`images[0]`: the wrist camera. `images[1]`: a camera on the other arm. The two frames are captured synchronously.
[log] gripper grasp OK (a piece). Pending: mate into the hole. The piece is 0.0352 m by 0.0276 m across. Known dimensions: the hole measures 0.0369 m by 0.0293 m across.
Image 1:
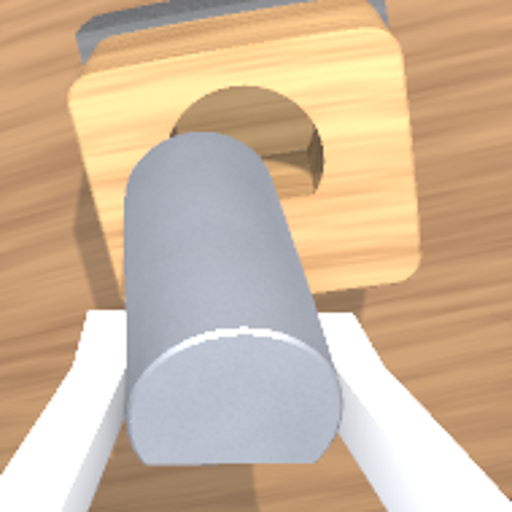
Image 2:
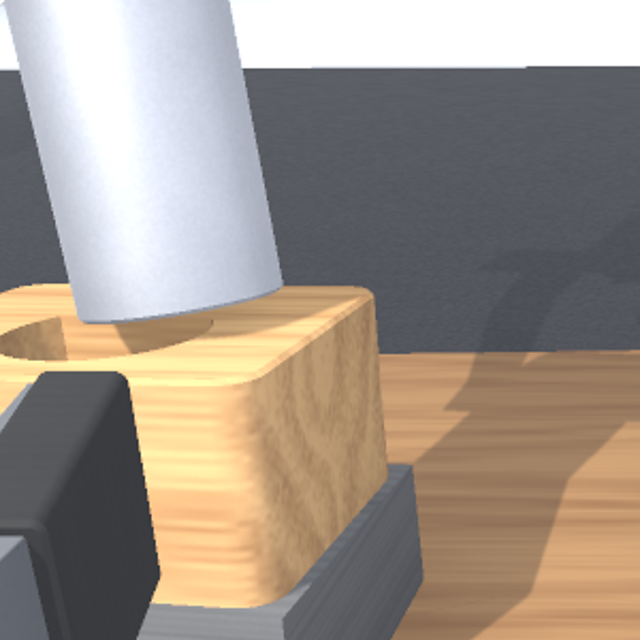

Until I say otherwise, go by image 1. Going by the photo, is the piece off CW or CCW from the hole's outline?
It's off 14° CW.
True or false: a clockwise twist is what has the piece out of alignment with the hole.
True
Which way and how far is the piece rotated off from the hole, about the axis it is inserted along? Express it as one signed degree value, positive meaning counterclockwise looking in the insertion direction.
-14°
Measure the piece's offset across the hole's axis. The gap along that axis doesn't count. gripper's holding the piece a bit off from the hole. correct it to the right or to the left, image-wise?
to the right
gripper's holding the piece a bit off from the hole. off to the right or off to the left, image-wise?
to the left
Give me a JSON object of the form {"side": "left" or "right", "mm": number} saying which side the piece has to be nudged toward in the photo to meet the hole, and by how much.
{"side": "right", "mm": 10.1}
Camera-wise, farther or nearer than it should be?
Farther
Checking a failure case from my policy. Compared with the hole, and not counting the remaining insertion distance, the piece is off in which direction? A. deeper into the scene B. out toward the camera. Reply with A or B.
A
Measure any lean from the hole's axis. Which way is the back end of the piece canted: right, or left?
It's canted right.
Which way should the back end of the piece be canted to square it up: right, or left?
It should be canted left.
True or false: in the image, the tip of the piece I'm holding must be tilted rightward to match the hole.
True
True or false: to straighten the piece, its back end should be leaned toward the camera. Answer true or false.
true
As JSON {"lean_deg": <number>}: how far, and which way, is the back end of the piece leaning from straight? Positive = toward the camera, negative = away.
{"lean_deg": -2}
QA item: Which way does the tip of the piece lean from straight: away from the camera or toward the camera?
The tip leans 2° toward the camera.
